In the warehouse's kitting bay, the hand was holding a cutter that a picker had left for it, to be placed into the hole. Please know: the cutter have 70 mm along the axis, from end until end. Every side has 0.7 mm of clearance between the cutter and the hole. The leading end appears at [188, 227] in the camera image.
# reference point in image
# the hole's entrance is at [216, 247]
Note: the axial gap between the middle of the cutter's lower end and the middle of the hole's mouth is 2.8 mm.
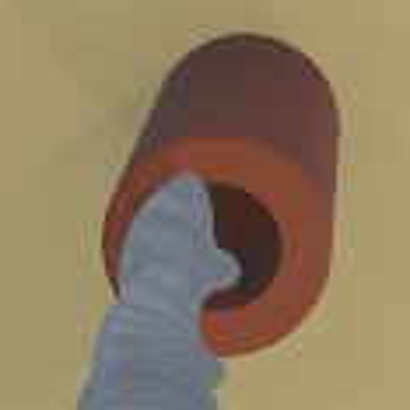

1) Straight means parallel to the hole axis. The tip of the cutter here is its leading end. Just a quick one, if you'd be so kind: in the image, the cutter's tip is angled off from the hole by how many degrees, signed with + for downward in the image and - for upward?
-3°

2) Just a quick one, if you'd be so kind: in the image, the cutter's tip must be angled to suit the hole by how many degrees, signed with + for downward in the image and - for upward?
+3°

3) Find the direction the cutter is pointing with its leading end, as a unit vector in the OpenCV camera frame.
[0.11, -0.20, 0.97]

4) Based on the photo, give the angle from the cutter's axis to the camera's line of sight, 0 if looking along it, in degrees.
17 deg

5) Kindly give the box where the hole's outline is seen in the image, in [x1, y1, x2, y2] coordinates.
[150, 182, 282, 311]

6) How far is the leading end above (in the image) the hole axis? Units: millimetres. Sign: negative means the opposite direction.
2.1

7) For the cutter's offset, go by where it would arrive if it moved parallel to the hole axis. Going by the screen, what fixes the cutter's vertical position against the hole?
Bring it lower

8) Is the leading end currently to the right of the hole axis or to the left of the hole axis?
left

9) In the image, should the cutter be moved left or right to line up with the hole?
Right

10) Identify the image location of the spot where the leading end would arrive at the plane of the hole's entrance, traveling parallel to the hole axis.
[191, 218]

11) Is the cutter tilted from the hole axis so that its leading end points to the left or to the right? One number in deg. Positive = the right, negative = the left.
-1

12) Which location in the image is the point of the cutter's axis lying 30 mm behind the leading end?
[159, 365]
